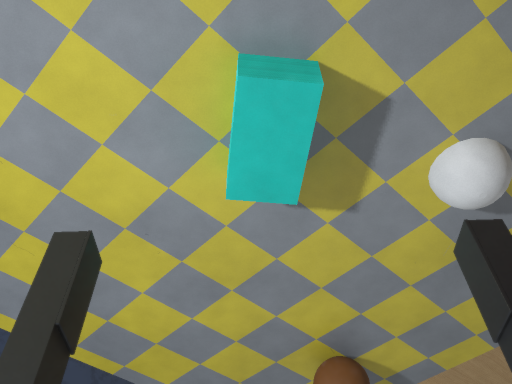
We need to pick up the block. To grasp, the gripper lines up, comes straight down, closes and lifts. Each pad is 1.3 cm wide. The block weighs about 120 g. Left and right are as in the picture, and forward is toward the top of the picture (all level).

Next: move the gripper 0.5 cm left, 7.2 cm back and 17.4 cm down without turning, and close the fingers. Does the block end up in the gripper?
Yes
